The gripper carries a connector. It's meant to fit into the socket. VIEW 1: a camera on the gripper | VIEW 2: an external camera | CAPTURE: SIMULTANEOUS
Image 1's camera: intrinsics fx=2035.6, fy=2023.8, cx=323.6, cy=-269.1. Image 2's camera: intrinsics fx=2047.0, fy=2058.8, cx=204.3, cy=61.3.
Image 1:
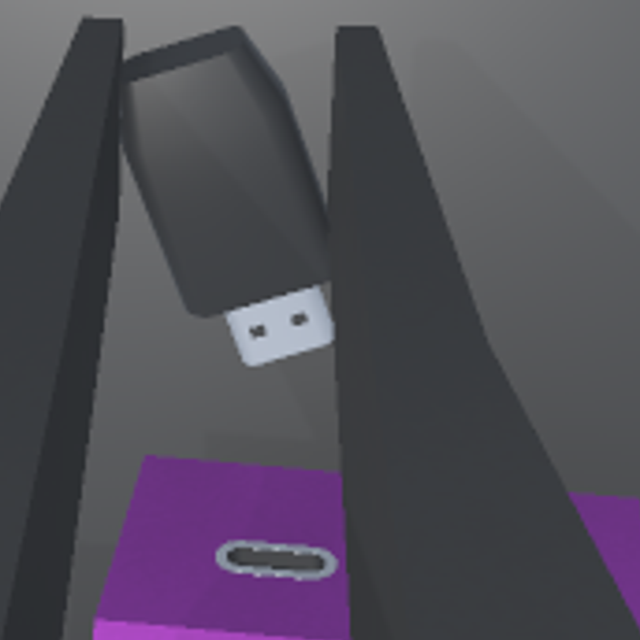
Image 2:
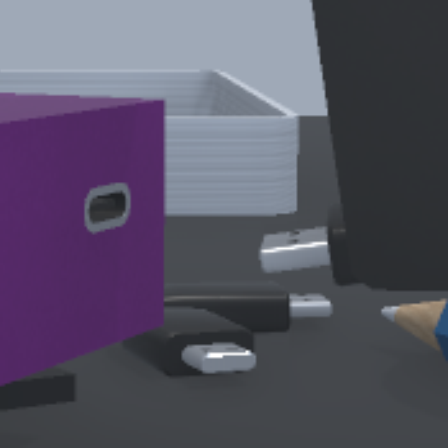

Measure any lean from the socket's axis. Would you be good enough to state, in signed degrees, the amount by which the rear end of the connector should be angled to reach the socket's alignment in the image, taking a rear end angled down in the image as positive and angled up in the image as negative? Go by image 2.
+12°

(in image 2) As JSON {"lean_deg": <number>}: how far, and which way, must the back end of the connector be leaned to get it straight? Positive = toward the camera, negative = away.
{"lean_deg": 18}

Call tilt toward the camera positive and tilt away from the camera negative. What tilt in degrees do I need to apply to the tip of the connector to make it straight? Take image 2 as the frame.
-18°

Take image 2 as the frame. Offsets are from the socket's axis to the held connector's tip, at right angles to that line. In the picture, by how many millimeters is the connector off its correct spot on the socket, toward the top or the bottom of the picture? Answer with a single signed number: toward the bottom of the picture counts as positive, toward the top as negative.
+4 mm

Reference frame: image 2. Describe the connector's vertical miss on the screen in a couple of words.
Too far down

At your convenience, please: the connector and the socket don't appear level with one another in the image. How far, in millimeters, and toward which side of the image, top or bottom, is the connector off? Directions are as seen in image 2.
Toward the bottom, 4 mm
